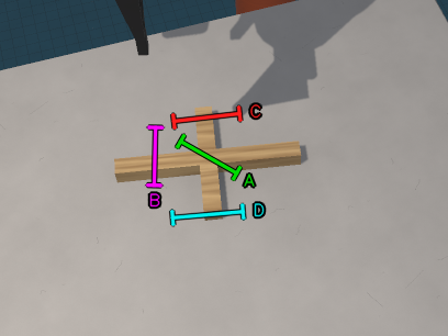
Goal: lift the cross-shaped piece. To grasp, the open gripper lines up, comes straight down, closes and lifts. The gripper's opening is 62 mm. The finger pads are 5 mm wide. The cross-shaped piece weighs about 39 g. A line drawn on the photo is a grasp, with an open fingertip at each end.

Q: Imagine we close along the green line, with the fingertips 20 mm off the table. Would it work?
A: No.
